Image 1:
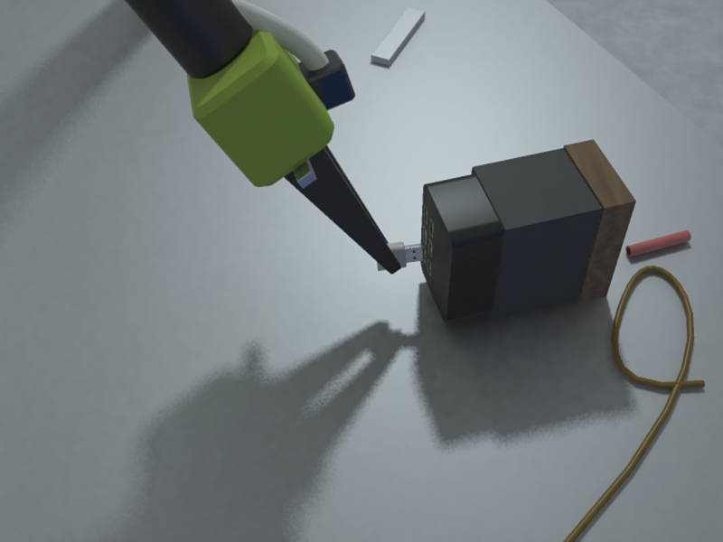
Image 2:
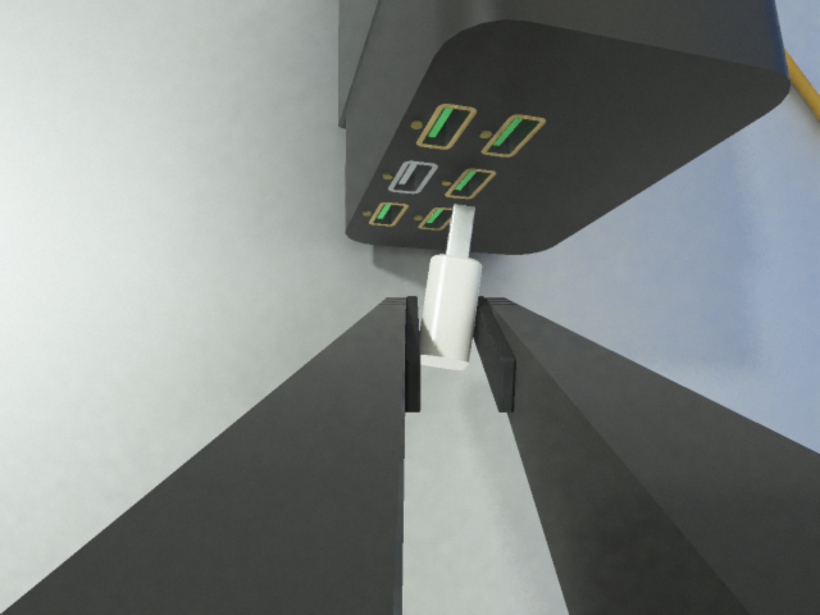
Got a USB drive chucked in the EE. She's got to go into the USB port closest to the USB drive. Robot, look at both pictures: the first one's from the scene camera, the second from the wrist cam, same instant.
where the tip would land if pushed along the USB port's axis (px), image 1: [430, 250]
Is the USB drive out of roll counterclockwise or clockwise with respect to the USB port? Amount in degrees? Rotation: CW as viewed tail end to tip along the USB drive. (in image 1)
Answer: 16.4 deg counterclockwise
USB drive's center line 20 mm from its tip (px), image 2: [449, 304]
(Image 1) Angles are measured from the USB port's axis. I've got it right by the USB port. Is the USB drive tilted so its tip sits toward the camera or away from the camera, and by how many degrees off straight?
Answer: Tip toward the camera, 8.9°
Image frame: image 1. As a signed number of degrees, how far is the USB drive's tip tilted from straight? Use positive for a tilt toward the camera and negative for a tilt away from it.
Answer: +8.9°
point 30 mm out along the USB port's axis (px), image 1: [389, 257]
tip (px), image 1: [422, 252]
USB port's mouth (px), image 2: [469, 184]
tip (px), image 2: [462, 215]
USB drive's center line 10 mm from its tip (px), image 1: [407, 253]
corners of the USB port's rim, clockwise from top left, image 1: [429, 239], [431, 244], [431, 256], [429, 251]
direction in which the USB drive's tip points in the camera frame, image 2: [0.15, -0.97, 0.21]
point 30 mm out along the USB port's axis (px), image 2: [476, 321]
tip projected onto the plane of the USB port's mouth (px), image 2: [461, 189]
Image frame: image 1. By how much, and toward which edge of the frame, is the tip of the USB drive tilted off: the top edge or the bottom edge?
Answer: 4.7° toward the bottom edge
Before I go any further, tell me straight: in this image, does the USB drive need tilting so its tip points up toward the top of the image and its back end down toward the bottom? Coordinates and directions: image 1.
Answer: Yes
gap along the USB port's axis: 5.9 mm
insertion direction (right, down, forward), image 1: [0.96, -0.22, 0.16]
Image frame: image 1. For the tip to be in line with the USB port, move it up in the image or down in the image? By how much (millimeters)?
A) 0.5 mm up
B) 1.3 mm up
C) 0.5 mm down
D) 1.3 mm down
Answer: B
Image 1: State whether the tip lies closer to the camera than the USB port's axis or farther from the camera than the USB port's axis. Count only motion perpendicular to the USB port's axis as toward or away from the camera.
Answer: farther
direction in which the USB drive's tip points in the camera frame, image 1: [0.99, -0.14, 0.01]
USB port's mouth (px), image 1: [430, 248]
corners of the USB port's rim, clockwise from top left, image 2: [469, 170], [491, 172], [469, 197], [449, 195]
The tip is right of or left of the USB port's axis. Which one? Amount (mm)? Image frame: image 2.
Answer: 1.9 mm left
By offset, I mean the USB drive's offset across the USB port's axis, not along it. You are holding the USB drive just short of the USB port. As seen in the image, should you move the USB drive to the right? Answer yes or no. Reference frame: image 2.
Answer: Yes
